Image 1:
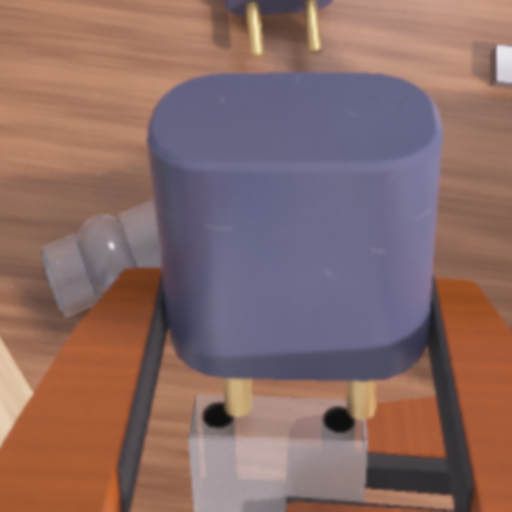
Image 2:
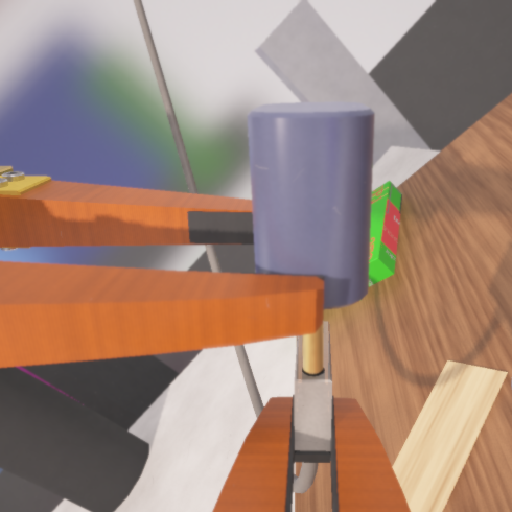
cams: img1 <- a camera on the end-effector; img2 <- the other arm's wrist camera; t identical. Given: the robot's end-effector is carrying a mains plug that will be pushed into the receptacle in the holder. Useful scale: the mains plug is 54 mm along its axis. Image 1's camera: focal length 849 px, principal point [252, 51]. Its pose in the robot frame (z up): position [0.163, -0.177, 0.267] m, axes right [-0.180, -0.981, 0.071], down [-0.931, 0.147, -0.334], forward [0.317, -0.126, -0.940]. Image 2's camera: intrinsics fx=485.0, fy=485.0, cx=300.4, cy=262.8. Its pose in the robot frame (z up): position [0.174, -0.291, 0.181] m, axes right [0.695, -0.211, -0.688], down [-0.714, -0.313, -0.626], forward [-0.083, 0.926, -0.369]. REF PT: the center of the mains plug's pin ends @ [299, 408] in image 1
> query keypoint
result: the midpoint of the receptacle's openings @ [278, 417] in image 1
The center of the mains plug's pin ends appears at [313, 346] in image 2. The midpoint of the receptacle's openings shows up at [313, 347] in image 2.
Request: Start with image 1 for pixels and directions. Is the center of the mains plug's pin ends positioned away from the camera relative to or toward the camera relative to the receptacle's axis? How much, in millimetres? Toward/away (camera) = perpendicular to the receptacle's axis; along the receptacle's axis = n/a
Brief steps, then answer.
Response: Image 1: tip at [299, 408], receptacle at [278, 417]
Image 2: tip at [313, 346], receptacle at [313, 347]
Let g be the gap along the axis, d the offset away from image 1's camera, and s the offset to the right in image 1
s ≈ 3.3 mm
In image 1 it looks 1.3 mm out along the axis: 0.64 g + 0.77 d - 0.01 s = 1.3
In image 2 it looks 0.1 mm out along the axis: 0.85 g + 0.01 d - 0.52 s = 0.1
Solving: g = 2.1 mm, d = 0.0 mm
Final answer: 0.0 mm
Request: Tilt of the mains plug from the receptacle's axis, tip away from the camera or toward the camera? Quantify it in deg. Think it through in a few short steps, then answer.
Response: If it were straight, the mains plug would be seen about 40° from end-on
It's seen about 40° from end-on
Its tail end leans 40 - 40 = 0°
Final answer: 0 degrees
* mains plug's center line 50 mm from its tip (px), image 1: [293, 139]
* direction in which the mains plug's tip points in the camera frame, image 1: [0.04, 0.89, 0.46]
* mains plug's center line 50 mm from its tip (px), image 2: [311, 127]
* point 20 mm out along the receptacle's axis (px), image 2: [314, 271]
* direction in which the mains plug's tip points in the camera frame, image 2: [0.02, 0.93, 0.35]
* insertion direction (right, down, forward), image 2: [0.00, 0.93, 0.37]
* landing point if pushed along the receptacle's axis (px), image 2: [313, 354]
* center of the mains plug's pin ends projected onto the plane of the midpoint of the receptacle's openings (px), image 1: [299, 418]
